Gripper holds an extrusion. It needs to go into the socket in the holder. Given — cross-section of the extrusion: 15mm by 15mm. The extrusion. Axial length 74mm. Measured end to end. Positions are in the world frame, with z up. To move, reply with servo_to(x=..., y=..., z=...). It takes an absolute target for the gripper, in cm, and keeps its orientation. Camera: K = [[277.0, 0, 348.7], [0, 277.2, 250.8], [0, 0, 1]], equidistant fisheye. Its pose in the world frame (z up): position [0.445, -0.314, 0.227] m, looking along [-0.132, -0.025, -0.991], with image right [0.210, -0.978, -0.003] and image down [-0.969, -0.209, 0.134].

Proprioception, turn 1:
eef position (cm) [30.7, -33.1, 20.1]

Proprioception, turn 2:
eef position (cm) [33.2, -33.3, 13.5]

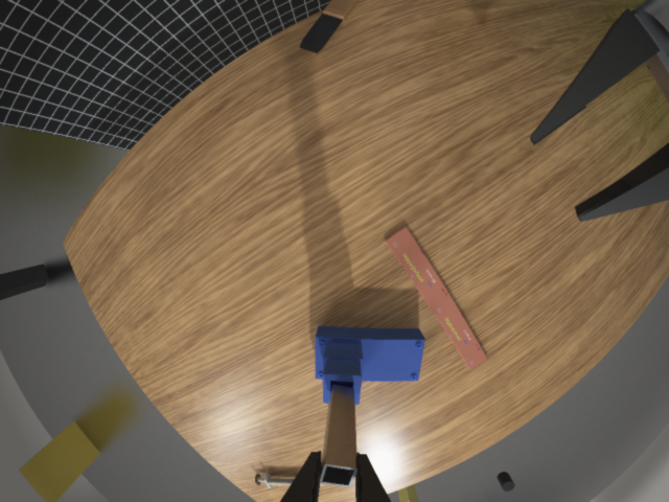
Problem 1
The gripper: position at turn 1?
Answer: [30.7, -33.1, 20.1]
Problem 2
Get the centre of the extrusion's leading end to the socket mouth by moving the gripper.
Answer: servo_to(x=33.4, y=-33.3, z=13.2)
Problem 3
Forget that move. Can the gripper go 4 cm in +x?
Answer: servo_to(x=37.2, y=-33.3, z=13.5)
